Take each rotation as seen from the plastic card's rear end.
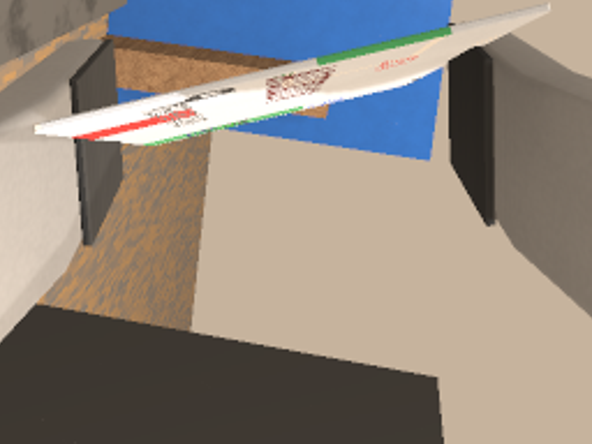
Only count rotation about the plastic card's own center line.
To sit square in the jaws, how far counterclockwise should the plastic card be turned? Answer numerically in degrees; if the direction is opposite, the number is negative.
-11
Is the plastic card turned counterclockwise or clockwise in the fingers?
Counterclockwise
